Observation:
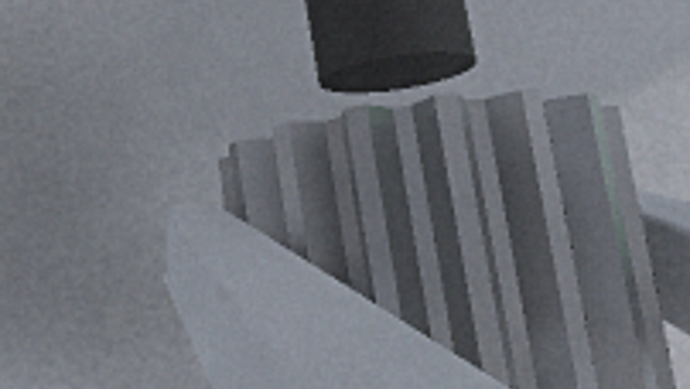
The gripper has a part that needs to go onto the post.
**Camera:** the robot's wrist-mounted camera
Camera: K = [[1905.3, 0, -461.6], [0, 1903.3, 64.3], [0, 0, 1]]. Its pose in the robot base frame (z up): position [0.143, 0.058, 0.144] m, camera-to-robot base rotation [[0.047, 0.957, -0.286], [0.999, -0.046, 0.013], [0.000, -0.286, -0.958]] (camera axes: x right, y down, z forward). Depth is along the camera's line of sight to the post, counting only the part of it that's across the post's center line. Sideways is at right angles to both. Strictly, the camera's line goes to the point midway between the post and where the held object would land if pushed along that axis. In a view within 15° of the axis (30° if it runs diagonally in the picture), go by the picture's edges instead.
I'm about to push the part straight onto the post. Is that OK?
Yes. It's lined up and straight, so slide it straight on.
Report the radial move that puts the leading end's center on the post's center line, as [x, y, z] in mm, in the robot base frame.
[0.0, 0.0, -0.3]
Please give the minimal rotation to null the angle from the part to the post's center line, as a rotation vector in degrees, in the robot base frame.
[0, 0, 1]
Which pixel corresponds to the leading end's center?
(411, 139)
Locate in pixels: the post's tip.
(396, 73)
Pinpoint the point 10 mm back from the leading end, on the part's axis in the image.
(437, 288)
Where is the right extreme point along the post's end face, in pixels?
(476, 61)
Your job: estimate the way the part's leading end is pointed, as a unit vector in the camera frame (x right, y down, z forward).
[-0.04, -0.96, 0.28]
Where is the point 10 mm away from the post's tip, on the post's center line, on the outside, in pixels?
(423, 219)
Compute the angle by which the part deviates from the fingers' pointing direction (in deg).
62.4°
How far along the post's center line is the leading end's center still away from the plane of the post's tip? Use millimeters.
4.6 mm
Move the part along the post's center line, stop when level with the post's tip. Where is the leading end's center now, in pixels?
(399, 72)
